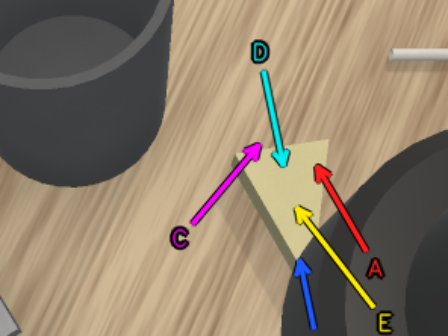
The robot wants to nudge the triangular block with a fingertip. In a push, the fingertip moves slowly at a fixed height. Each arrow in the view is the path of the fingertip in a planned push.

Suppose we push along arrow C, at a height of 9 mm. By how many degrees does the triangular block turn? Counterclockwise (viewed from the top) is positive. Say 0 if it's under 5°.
-35
